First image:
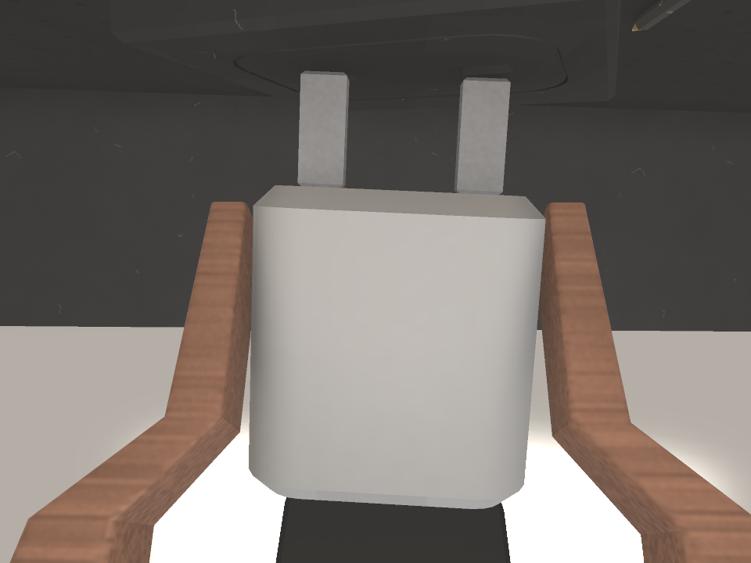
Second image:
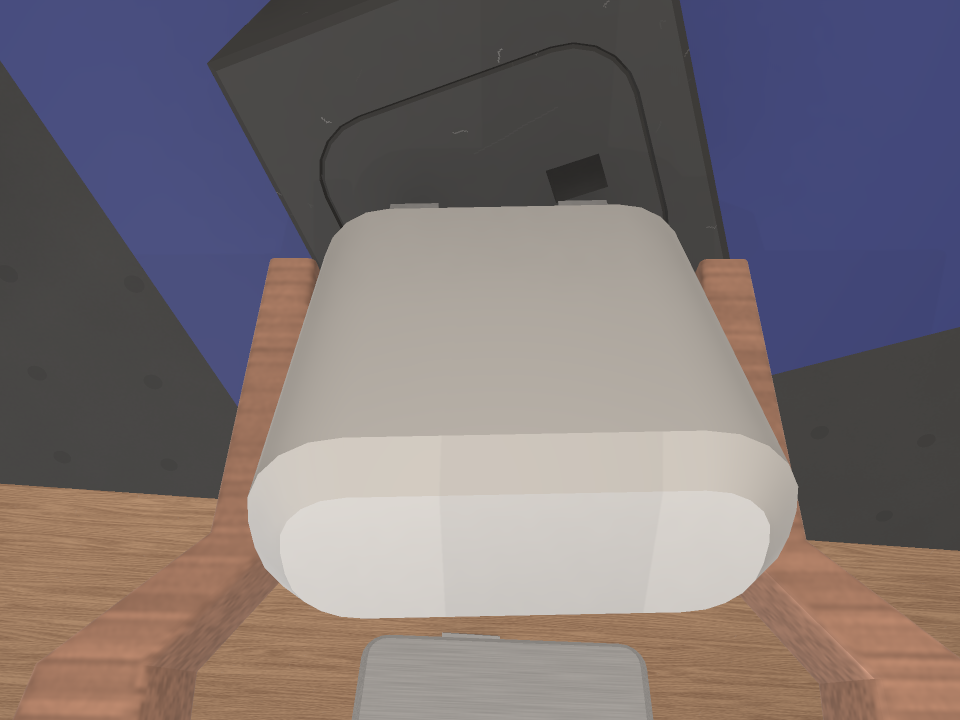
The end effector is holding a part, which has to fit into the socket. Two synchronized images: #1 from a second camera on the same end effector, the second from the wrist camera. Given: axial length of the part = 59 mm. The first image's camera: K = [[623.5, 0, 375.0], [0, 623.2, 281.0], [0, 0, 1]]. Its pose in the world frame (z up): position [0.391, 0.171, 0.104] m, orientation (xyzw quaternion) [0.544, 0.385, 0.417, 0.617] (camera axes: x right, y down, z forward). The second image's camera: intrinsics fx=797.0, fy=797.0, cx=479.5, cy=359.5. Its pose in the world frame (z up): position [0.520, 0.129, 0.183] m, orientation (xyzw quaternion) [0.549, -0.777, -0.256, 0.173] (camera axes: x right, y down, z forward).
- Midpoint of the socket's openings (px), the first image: [406, 74]
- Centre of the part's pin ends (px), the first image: [405, 76]
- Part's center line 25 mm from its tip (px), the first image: [396, 257]
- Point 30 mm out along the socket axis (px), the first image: [400, 288]
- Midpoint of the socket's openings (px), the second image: [496, 204]
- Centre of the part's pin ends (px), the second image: [498, 214]
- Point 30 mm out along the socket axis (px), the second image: [498, 330]
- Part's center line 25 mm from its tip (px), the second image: [505, 311]
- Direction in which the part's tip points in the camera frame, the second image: [-0.01, -0.57, 0.82]
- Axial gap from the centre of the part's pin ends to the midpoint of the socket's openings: 0.5 mm
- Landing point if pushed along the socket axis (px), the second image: [498, 212]
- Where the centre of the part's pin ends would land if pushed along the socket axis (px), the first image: [405, 72]

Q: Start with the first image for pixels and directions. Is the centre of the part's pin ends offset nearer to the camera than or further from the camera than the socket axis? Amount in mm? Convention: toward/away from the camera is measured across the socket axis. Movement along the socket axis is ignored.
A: 1.2 mm nearer

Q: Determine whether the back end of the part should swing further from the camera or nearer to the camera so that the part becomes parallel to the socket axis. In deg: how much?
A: 1.4 deg nearer

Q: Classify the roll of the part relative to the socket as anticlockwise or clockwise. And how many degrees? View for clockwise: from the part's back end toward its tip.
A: 18.8 deg clockwise

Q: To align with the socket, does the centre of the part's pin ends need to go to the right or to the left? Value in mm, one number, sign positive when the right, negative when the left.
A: +0.2

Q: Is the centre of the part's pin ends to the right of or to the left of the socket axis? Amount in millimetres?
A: 0.2 mm left

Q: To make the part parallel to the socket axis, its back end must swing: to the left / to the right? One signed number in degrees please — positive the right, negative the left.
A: +1.4

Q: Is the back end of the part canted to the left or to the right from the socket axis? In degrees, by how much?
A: 1.4 deg left
